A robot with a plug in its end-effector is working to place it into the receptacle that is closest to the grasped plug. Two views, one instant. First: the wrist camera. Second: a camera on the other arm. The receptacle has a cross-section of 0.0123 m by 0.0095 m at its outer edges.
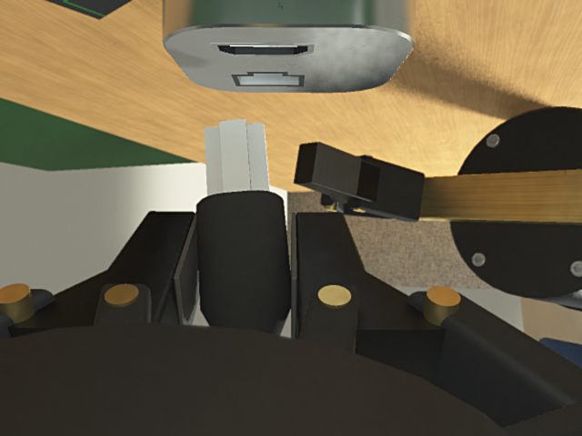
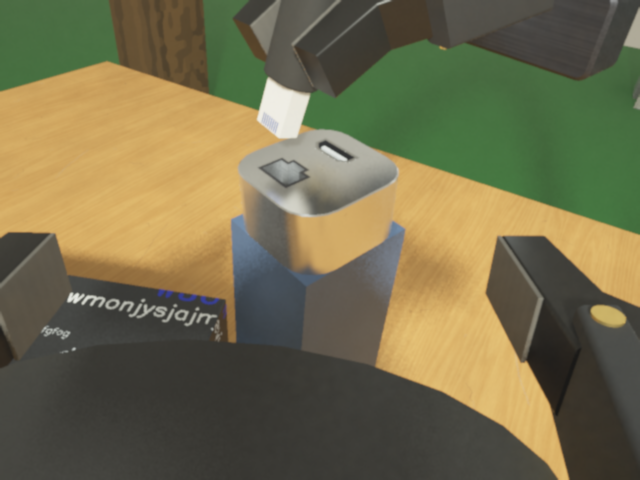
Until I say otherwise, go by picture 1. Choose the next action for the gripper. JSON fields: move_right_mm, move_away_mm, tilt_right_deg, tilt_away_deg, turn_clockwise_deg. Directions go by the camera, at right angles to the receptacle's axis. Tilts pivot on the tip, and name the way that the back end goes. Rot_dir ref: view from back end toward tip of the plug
{"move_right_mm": 6.7, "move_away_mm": 2.1, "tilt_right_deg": -4, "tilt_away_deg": 18, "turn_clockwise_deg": 0}
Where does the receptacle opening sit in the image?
(268, 80)
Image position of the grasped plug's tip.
(235, 131)
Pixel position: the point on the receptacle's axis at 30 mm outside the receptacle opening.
(268, 226)
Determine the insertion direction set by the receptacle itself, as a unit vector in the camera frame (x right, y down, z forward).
[0.01, -1.00, -0.02]
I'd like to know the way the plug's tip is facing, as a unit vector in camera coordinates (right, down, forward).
[-0.09, -0.95, 0.29]
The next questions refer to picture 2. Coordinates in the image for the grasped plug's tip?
(276, 129)
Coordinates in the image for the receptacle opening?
(283, 172)
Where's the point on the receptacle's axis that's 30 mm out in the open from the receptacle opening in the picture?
(279, 76)
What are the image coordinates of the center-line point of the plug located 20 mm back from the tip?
(295, 64)
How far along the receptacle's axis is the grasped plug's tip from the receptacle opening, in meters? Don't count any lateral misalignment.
0.0109 m
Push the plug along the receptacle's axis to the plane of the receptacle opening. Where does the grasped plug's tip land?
(278, 160)
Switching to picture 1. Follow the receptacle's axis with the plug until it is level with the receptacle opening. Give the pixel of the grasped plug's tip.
(235, 77)
